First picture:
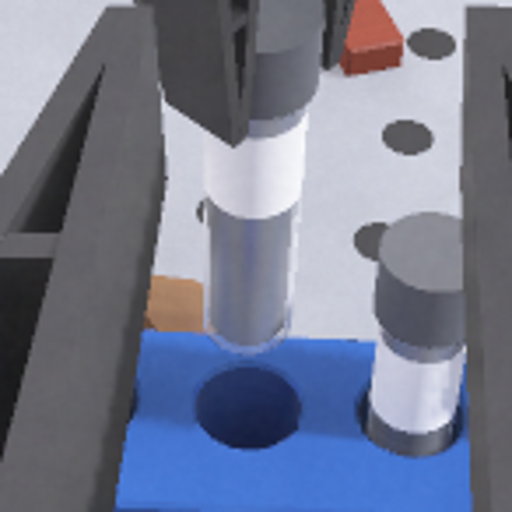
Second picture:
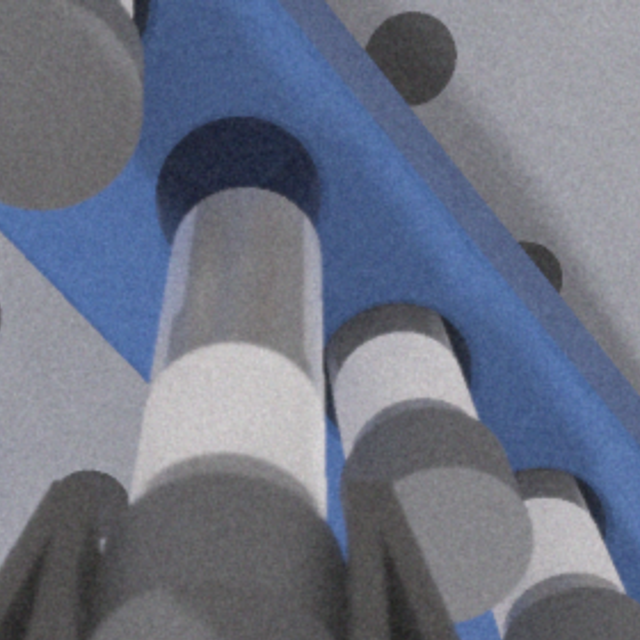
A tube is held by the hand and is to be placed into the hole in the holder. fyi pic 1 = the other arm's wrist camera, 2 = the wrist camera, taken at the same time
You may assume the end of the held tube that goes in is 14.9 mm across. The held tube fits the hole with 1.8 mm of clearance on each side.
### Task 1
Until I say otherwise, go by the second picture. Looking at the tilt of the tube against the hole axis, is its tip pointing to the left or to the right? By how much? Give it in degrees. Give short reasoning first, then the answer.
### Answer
Tip at (246, 255)
50 mm back along its center line: (226, 520)
If it were straight, that would be at (274, 490)
The difference has a component of 51.3 px to the left
At about 13.25 px/mm, that's 51.3 / 13.25 = 3.9 mm
Its tail end leans asin(3.9 / 50) = 4° that way, so its tip points to the right
=> 4° right

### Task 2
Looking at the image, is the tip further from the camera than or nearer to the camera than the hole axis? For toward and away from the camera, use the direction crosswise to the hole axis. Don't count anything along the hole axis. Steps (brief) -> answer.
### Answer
The second picture: tip at (246, 255), hole at (238, 202)
The first picture: tip at (247, 321), hole at (248, 404)
Let g be the gap along the axis, d the offset away from the second picture's camera, and s the offset to the right in the second picture
s ≈ 0.2 mm
In the second picture it looks 5.2 mm out along the axis: 0.32 g + 0.95 d = 5.2
In the first picture it looks 13.6 mm out along the axis: 0.64 g - 0.42 d + 0.64 s = 13.6
Solving: g = 20.2 mm, d = -1.3 mm
=> nearer

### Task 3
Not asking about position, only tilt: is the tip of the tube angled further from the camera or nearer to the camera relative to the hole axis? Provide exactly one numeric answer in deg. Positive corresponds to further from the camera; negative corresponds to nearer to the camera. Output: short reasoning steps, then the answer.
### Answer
Tip at (246, 255)
50 mm back along its center line: (226, 520)
If it were straight, that would be at (274, 490)
The difference has a component of 25.1 px further from the camera
At about 11.64 px/mm, that's 25.1 / 11.64 = 2.2 mm
Its tail end leans asin(2.2 / 50) = 3° that way, so its tip points nearer to the camera
=> -3
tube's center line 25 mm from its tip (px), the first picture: (251, 224)
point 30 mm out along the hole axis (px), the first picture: (255, 285)
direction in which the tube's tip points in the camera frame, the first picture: [-0.04, 0.67, 0.74]
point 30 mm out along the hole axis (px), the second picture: (250, 304)
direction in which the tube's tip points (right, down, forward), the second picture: [0.05, -0.58, 0.81]
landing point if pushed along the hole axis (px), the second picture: (238, 190)
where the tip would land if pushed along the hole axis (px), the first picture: (242, 400)

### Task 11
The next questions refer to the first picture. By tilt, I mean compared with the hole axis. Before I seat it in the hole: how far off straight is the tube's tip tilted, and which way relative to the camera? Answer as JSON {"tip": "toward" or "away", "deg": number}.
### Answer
{"tip": "away", "deg": 5}

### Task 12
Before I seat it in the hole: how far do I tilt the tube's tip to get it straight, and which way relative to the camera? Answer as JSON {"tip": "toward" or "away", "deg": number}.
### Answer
{"tip": "toward", "deg": 5}
